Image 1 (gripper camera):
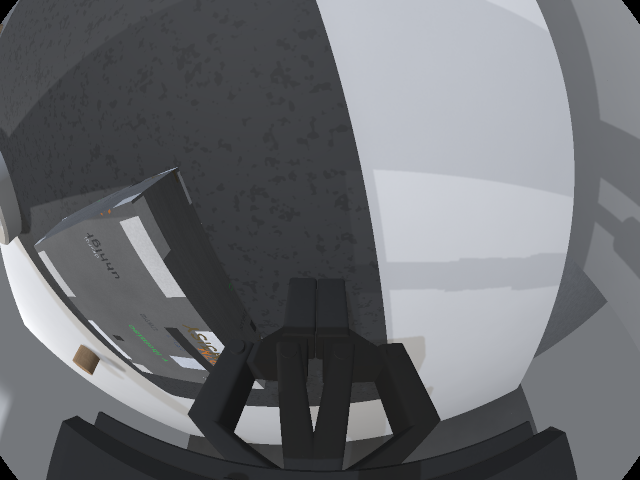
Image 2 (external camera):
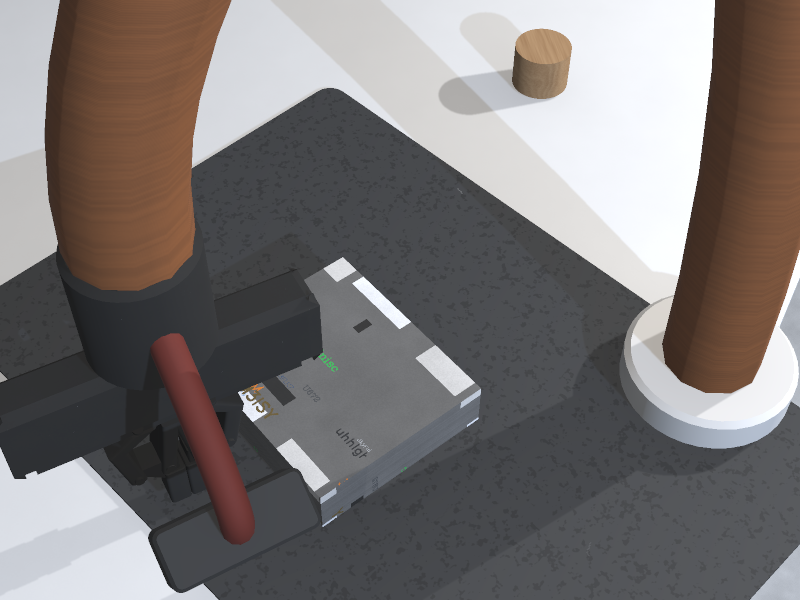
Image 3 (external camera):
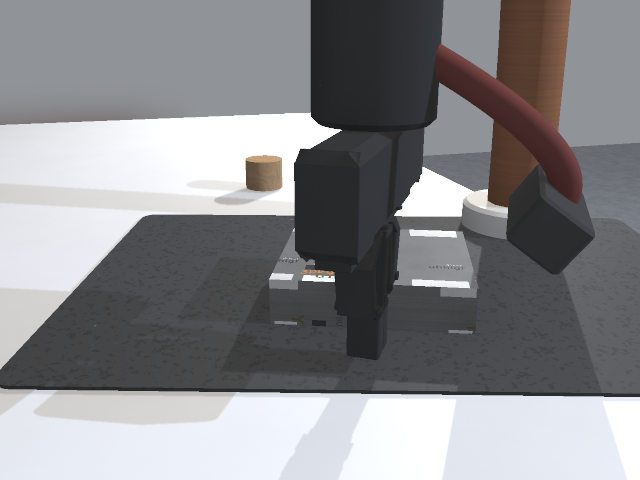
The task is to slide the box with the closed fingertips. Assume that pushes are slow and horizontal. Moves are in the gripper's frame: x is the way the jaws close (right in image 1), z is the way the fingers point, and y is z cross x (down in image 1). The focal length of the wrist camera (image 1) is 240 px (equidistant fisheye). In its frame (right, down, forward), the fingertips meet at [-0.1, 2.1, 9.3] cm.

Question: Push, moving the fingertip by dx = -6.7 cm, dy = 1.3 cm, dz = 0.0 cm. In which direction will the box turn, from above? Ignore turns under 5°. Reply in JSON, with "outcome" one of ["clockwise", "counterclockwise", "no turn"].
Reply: {"outcome": "no turn"}

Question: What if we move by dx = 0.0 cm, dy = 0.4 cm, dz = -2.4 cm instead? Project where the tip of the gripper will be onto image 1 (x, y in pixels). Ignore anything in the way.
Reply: [315, 349]
